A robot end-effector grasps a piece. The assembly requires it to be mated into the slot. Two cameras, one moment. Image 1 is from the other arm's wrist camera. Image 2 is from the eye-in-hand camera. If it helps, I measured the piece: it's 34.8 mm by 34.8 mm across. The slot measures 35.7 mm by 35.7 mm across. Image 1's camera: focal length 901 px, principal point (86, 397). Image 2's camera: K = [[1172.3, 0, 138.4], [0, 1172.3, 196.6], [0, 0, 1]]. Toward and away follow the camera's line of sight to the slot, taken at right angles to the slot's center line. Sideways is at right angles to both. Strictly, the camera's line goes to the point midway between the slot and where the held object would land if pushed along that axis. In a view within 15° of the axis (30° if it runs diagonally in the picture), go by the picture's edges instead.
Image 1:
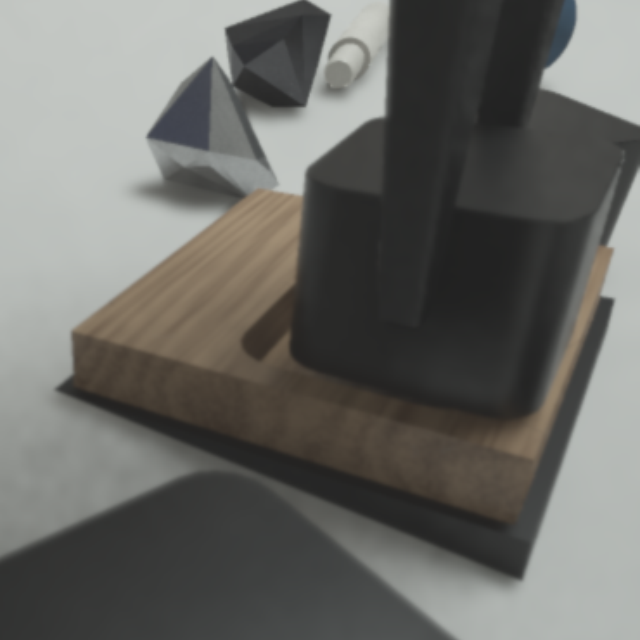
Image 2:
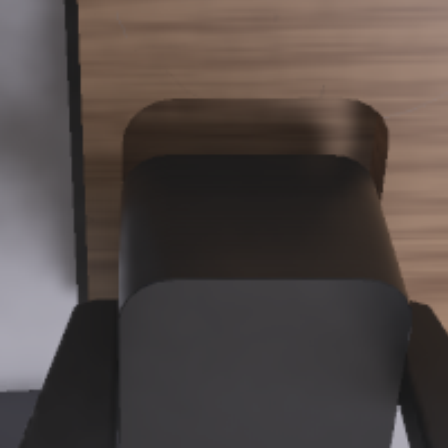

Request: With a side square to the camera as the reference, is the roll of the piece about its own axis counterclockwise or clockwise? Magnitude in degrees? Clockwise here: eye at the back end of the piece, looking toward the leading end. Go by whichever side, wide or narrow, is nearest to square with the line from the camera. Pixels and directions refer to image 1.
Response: 11° clockwise

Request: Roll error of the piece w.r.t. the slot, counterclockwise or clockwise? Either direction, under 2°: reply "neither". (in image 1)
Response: neither

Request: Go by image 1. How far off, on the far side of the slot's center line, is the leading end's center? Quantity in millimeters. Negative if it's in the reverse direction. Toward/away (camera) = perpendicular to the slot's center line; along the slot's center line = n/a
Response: -2

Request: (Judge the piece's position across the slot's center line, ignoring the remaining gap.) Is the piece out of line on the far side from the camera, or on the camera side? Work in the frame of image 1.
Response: On the camera side, 2 mm.

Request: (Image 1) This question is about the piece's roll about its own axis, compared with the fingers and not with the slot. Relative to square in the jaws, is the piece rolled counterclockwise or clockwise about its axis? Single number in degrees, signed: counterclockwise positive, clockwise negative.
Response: 0

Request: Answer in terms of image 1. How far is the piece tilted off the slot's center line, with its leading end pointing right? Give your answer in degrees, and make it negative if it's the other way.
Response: 0

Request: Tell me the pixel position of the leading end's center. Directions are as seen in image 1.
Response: (431, 338)

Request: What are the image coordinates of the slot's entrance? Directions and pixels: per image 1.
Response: (381, 330)

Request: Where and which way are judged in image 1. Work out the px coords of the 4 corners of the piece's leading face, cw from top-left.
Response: (356, 270), (580, 317), (533, 431), (273, 361)

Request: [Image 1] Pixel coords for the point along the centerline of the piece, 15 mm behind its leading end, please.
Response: (449, 244)

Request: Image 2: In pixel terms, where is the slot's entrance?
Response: (251, 210)

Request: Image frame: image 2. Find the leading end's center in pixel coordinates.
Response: (243, 257)

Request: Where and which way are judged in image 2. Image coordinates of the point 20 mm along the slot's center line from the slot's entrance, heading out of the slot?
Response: (264, 302)

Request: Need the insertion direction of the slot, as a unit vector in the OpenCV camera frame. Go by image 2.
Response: [0.00, -0.56, 0.83]

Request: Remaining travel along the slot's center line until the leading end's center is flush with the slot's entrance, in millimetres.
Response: 1 mm

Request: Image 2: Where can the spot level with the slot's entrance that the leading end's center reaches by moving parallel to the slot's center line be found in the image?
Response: (243, 253)

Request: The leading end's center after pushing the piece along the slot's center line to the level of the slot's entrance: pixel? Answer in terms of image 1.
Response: (430, 344)
